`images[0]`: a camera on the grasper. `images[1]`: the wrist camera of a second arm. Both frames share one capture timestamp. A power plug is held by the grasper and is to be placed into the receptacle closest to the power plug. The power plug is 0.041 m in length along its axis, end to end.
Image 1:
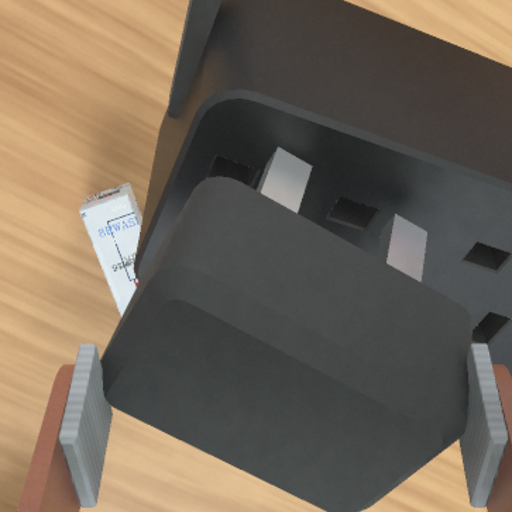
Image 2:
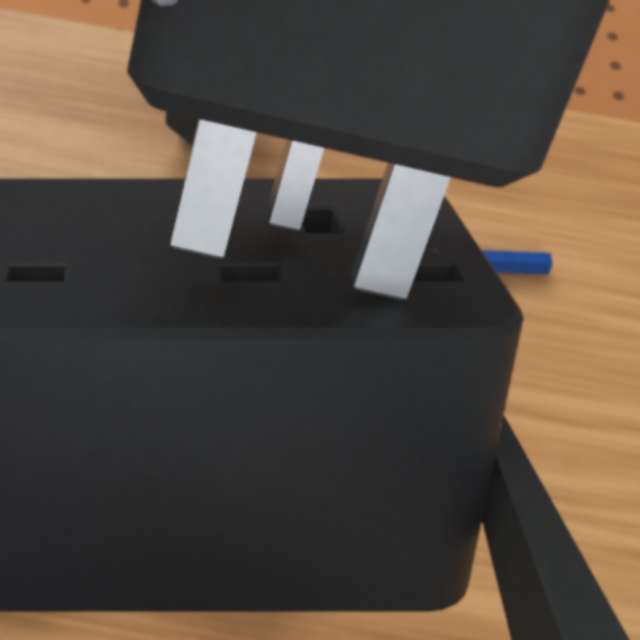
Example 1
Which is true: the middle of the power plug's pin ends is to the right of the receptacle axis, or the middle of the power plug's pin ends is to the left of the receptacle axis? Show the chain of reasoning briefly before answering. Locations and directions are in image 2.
Leading end at [284, 239], receptacle at [327, 241]
Gap along the axis ≈ 2.6 mm
Pushed straight in, it lands at [283, 258]
Its miss has a component of 42.8 px to the left
Scale that way ≈ 7.77 px/mm
Offset = 42.8 / 7.77 = 5.5 mm
=> left
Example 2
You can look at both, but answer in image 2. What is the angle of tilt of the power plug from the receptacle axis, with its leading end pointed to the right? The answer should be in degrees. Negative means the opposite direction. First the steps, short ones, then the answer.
Leading end at [284, 239]
20 mm back along its center line: [330, 83]
If it were straight, that would be at [296, 81]
The difference has a component of 34.2 px to the right
At about 8.63 px/mm, that's 34.2 / 8.63 = 4.0 mm
Its tail end leans asin(4.0 / 20) = 12° that way, so its leading end points to the left
=> -12
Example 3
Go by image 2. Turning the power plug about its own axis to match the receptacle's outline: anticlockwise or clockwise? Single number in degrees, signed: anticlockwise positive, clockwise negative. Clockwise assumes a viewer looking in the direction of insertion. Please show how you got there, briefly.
Across its leading end, its midline runs from [175, 214] to [393, 264]
Matched to the receptacle, that would run from [175, 218] to [391, 260]
So it's rolled about 5° clockwise
=> +5
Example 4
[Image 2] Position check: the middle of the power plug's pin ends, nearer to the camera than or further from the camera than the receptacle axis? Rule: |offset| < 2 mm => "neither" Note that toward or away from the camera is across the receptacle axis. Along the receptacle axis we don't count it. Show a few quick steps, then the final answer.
Image 2: leading end at [284, 239], receptacle at [327, 241]
Image 1: leading end at [319, 232], receptacle at [272, 233]
Let g be the gap along the axis, d the offset away from image 2's camera, and s the offset to the right in image 2
s ≈ -5.5 mm
In image 2 it looks -0.2 mm out along the axis: 0.92 g + 0.39 d + 0.01 s = -0.2
In image 1 it looks 8.1 mm across the axis (right is positive): -0.5 d - 0.86 s = 8.1
Solving: g = 2.7 mm, d = -6.7 mm
=> nearer
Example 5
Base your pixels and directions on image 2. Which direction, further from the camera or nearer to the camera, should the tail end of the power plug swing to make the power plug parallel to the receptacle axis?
nearer
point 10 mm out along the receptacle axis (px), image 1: [271, 274]
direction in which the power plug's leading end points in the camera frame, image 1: [0.20, -0.65, 0.73]
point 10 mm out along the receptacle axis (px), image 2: [334, 168]
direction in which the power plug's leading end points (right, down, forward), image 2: [-0.20, 0.85, 0.49]
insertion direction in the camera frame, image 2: [0.00, 0.86, 0.51]
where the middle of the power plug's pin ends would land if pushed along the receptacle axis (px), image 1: [319, 222]
